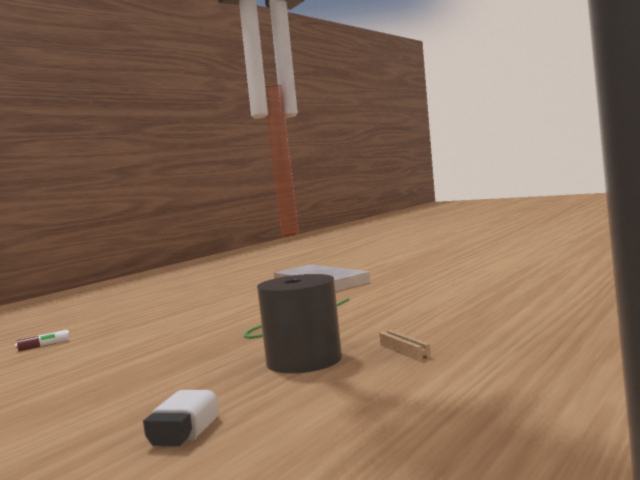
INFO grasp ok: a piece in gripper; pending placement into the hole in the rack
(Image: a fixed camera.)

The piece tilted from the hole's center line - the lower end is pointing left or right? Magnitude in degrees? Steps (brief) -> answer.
Lower end at (290, 234)
50 mm back along its center line: (281, 161)
If it were straight, that would be at (282, 161)
The difference has a component of 0.7 px left
At about 1.5 px/mm, that's 0.7 / 1.5 = 0.5 mm
Its tail end leans asin(0.5 / 50) = 1° that way, so its lower end points right
Answer: right, 1°
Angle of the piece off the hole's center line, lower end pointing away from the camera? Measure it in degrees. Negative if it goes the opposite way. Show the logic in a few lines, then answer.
If it were straight, the piece would be seen about 84° from end-on
It's seen about 80° from end-on
Its tail end leans 84 - 80 = 4° closer to the camera, so its lower end points farther from the camera
Answer: 4
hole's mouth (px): (292, 281)
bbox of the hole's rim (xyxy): [283, 279, 301, 283]
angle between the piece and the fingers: 7°
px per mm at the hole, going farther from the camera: 0.3
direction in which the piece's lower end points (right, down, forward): [0.11, 0.98, 0.19]
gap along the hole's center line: 35.8 mm
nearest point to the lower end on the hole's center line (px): (287, 232)
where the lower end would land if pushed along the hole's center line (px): (295, 286)
